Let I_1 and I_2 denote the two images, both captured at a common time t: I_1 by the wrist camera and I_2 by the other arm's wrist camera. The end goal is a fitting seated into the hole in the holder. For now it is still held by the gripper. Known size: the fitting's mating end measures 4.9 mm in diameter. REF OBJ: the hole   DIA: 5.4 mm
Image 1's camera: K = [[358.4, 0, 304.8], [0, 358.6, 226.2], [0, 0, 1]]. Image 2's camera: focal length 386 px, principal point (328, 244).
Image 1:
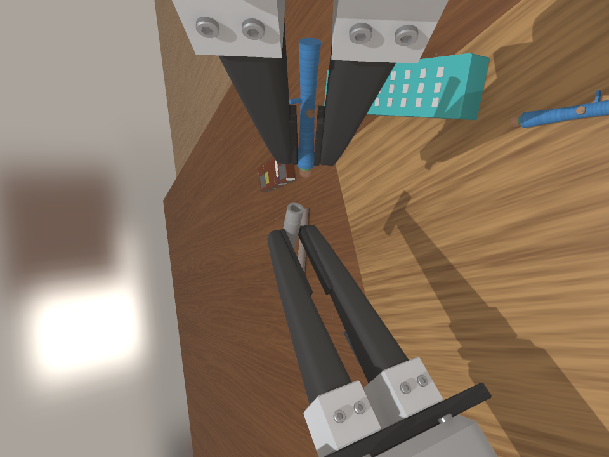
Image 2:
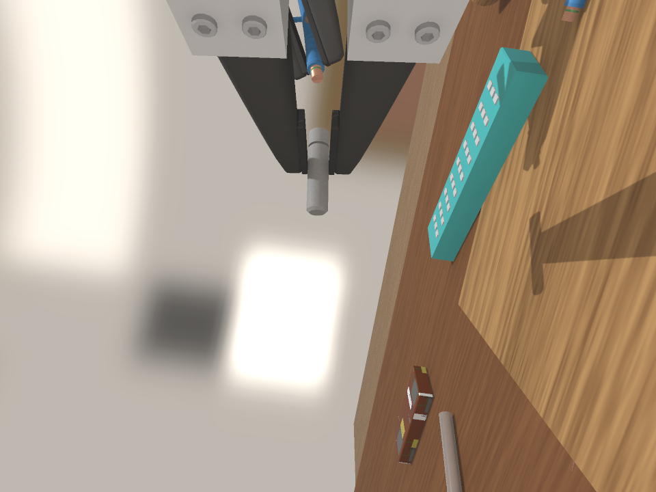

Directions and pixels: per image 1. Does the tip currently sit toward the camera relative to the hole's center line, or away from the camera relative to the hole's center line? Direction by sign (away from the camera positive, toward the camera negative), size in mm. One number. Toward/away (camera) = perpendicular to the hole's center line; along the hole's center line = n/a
-4
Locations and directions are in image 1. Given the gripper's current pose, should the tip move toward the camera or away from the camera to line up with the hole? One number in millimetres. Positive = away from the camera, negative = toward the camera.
4
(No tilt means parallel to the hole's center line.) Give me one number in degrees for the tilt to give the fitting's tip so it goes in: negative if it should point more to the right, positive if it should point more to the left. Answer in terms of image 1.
+9°
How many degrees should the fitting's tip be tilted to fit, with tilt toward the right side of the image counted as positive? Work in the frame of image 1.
-9°
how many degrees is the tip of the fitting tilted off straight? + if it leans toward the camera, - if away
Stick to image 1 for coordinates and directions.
-2°
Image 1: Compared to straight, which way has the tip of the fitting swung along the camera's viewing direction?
Away from the camera
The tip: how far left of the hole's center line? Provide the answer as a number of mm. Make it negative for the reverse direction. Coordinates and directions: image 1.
-1
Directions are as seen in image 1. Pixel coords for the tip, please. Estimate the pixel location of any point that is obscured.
(305, 174)
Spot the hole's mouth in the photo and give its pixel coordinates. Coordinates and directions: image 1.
(295, 208)
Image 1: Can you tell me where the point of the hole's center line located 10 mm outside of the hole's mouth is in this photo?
(299, 192)
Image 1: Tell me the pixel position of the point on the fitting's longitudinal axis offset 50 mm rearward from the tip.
(309, 50)
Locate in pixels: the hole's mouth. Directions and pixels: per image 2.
(319, 133)
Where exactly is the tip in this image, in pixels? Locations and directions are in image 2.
(317, 78)
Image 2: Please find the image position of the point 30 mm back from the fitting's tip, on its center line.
(308, 24)
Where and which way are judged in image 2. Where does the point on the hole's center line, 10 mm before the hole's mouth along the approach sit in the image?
(319, 112)
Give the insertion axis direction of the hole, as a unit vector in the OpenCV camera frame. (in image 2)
[-0.01, 0.96, -0.30]
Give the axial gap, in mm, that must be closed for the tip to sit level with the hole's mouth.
23 mm
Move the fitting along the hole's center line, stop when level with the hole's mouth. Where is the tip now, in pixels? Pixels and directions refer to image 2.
(316, 127)
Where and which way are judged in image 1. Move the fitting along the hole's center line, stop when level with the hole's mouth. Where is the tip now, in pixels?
(296, 213)
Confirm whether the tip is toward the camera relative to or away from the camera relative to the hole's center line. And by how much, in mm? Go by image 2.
Toward, 4 mm
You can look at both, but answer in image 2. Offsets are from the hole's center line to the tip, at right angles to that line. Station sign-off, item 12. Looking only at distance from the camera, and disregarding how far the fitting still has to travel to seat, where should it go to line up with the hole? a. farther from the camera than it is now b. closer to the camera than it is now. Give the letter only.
a
